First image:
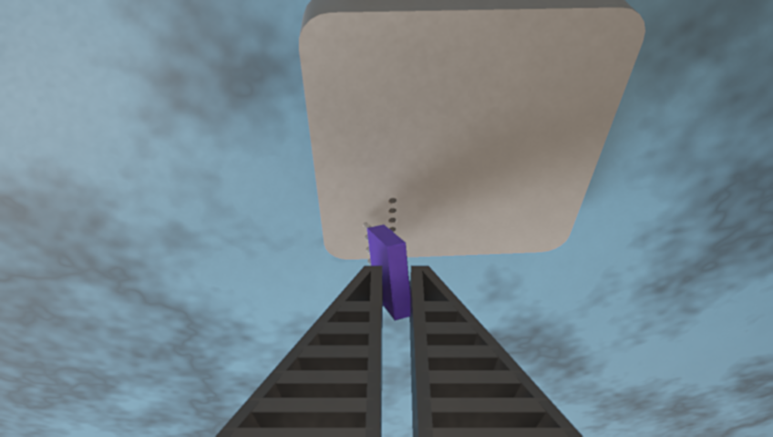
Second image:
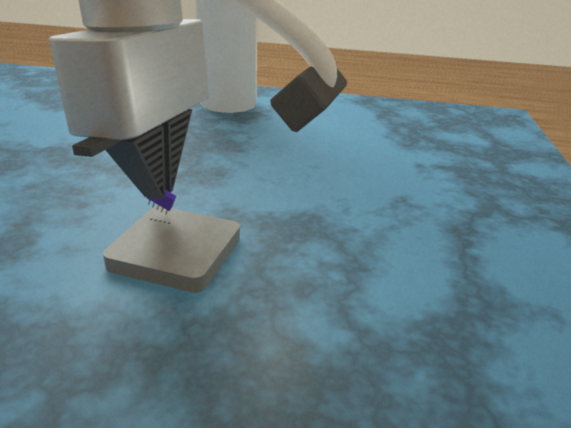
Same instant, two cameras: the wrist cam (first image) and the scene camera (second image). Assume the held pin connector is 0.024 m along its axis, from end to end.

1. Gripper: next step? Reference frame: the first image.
Tilt the held pin connector's tail end 18 degrees left and 26 degrees to the far side, pivoting on its leading end. Move the held pin connector 7 mm right and 5 mm to the near side. Then slide it straight in.
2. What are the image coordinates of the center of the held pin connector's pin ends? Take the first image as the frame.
x=368, y=249
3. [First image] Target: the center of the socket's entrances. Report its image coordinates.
x=392, y=220
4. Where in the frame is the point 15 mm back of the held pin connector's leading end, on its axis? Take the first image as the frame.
x=387, y=269
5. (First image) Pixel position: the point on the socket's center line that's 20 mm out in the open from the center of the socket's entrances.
x=397, y=278
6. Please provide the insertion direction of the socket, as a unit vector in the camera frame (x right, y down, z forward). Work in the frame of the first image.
[-0.05, -0.70, 0.71]
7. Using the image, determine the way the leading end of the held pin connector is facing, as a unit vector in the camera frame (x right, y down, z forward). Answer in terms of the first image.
[-0.34, -0.28, 0.90]
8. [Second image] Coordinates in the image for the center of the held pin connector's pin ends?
x=157, y=209
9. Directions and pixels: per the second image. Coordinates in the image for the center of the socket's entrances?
x=160, y=221
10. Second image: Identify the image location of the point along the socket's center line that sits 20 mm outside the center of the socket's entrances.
x=157, y=196
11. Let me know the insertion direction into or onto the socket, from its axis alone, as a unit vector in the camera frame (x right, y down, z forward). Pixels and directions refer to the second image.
[-0.05, 0.86, 0.51]
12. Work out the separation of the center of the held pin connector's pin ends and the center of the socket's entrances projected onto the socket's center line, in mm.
5 mm
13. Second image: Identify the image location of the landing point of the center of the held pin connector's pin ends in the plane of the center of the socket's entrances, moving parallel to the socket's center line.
x=157, y=215
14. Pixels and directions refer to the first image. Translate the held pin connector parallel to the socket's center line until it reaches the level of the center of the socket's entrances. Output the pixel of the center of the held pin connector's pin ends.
x=367, y=236
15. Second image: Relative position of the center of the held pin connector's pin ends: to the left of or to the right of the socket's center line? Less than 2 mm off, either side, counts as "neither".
neither
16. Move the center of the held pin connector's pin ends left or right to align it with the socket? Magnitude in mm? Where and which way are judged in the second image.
right, 1 mm
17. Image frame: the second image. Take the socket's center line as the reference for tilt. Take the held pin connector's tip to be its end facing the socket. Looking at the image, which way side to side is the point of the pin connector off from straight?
Left
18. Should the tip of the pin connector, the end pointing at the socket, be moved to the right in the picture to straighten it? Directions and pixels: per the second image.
Yes
